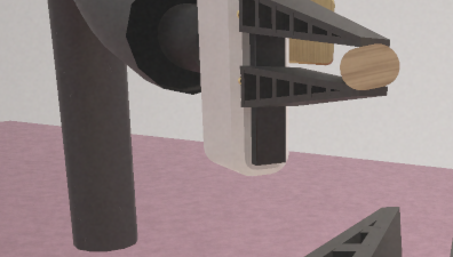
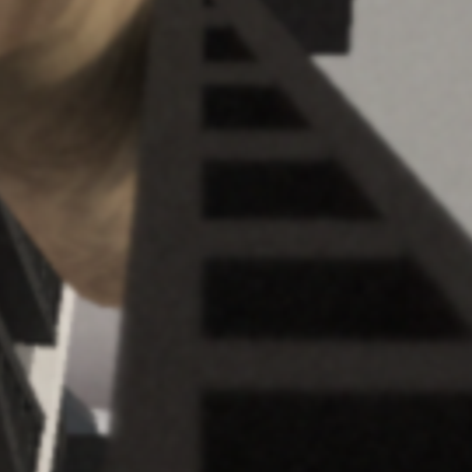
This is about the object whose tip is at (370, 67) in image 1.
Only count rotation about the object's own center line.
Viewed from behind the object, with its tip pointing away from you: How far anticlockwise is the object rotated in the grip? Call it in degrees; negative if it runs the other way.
-16

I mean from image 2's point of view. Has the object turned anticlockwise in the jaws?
no
